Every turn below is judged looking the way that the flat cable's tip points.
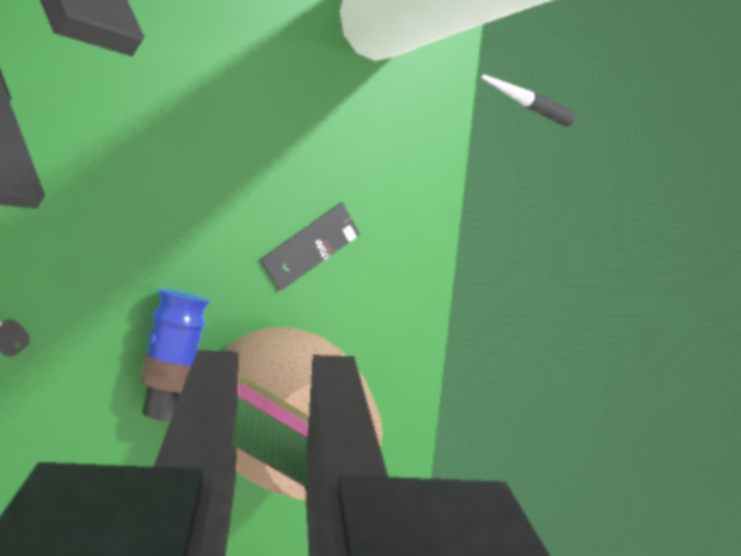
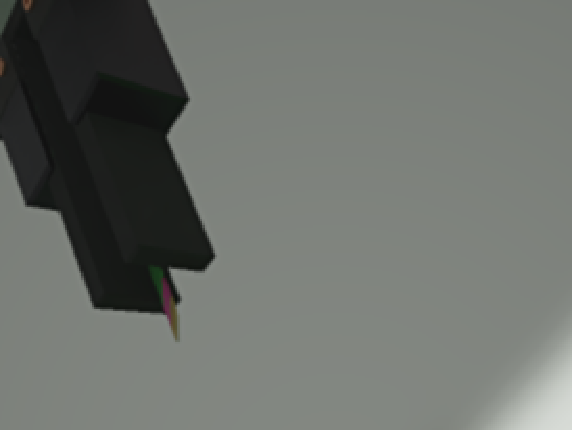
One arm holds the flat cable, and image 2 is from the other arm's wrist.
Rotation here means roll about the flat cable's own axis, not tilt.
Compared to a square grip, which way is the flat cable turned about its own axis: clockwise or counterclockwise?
clockwise
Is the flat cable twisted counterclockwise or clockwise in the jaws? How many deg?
31 degrees clockwise
